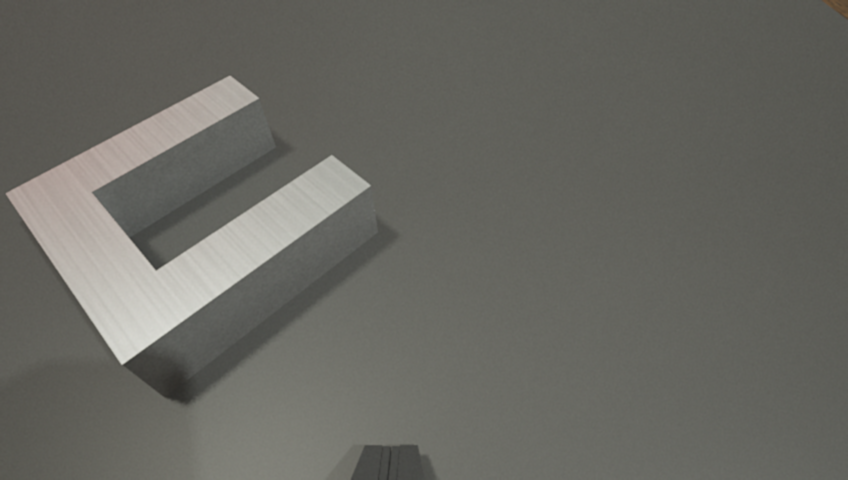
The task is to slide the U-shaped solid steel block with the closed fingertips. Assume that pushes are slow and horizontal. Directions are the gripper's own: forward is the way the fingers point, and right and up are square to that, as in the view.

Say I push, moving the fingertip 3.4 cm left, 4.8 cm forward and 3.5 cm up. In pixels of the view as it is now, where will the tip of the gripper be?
(286, 245)

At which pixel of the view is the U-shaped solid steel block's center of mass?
(184, 224)

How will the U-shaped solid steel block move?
It slides, and turns counterclockwise by about 10° (seen from above).
